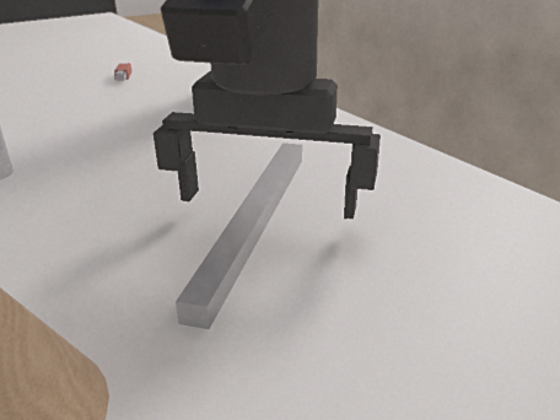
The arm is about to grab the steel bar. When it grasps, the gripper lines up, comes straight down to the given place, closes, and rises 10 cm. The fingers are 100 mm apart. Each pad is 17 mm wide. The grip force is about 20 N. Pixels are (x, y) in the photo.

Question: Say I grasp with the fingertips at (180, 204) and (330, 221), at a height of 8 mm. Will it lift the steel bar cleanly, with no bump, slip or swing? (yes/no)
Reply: yes
